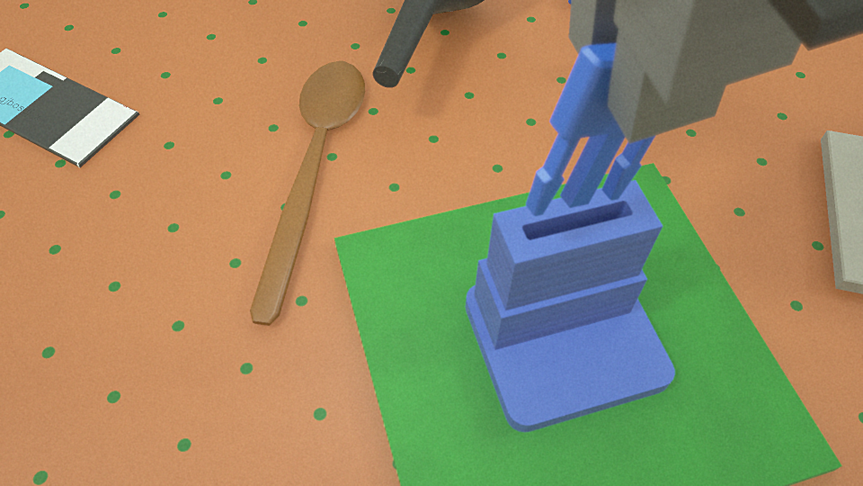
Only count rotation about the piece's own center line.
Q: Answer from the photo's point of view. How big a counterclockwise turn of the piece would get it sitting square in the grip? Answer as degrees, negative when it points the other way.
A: -7
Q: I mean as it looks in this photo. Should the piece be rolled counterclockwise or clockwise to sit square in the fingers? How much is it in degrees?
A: clockwise, 7°
